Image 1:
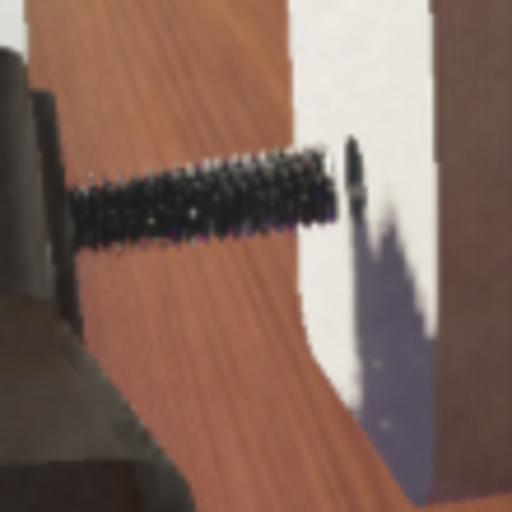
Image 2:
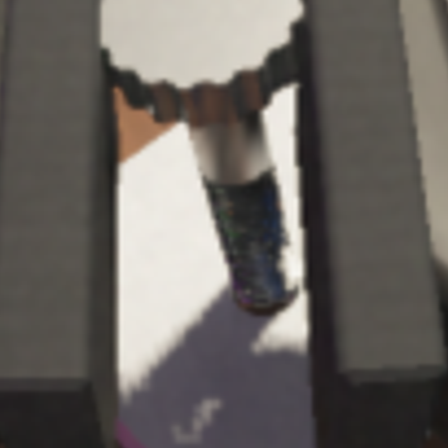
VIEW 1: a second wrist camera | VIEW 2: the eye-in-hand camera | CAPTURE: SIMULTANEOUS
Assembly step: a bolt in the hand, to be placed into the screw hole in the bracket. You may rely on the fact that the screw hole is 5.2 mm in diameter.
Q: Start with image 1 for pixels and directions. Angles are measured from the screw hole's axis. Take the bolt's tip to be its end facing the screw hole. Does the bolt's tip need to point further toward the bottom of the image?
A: Yes

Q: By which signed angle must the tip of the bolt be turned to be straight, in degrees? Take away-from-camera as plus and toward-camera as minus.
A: +3°

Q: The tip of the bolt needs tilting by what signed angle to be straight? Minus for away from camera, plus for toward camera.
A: -3°

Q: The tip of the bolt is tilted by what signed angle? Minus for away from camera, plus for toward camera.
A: +3°
